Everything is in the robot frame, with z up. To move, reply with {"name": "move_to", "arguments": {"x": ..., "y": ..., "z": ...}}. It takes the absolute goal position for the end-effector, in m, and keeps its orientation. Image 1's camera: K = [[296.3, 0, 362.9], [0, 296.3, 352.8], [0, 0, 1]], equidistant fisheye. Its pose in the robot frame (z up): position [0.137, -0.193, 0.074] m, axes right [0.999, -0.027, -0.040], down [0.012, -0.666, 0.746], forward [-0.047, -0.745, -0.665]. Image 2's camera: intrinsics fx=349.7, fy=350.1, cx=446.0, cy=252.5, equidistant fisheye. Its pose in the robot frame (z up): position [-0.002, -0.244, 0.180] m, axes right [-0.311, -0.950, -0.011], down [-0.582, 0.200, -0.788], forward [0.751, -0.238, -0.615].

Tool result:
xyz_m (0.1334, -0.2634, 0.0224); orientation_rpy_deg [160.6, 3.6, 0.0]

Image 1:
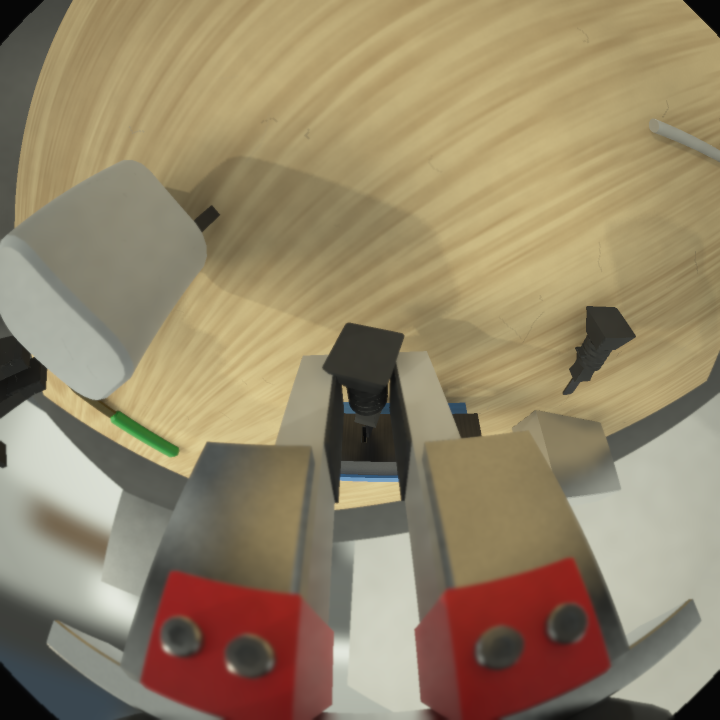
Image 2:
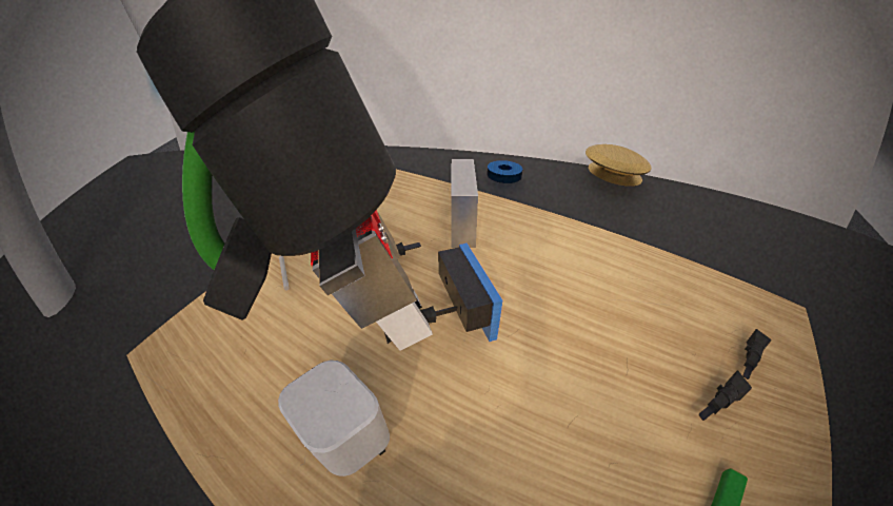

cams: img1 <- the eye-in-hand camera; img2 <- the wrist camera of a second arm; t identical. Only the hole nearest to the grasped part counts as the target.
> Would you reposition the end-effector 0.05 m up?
{"name": "move_to", "arguments": {"x": 0.1334, "y": -0.2634, "z": 0.0724}}
